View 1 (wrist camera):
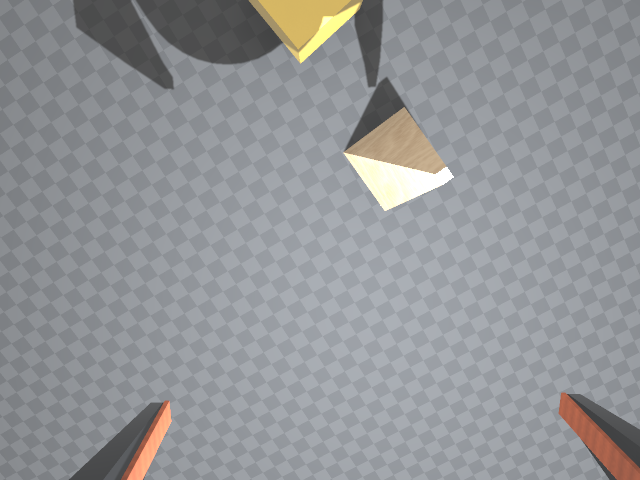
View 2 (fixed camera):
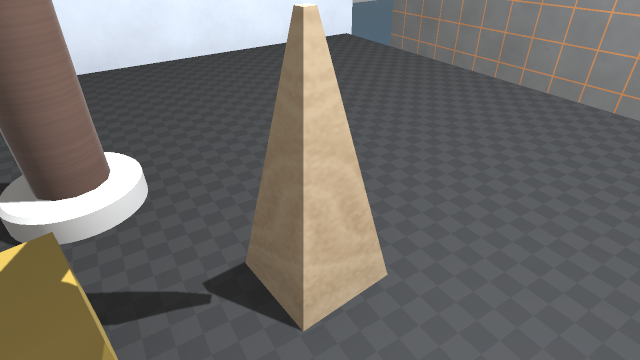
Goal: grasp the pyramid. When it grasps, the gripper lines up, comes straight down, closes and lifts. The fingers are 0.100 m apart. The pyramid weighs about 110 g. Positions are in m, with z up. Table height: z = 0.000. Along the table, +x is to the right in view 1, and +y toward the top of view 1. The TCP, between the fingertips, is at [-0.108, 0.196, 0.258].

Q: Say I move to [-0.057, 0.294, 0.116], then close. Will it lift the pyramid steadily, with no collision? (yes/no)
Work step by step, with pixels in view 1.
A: Open fingertips: [340, 77] and [533, 75]
Their height above the table: 0.116 m
Way in: clear.
Between the pads: nothing. They close 0.036 m to the side of it.
Answer: no
